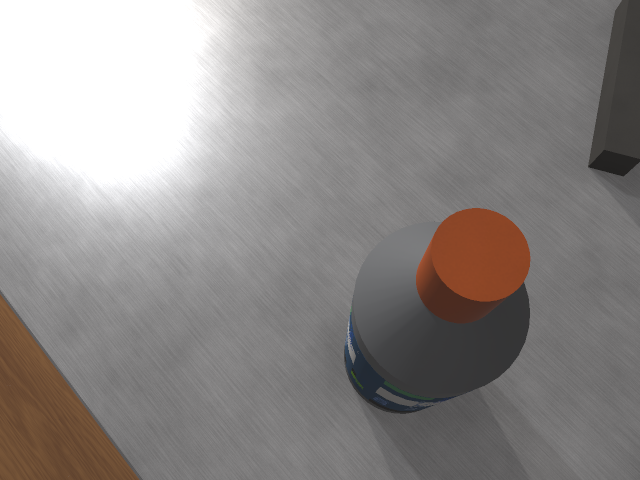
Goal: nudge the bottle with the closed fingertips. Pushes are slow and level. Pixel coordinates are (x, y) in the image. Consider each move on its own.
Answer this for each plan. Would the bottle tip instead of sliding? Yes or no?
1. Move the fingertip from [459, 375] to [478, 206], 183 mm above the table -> Yes
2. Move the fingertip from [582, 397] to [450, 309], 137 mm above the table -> Yes
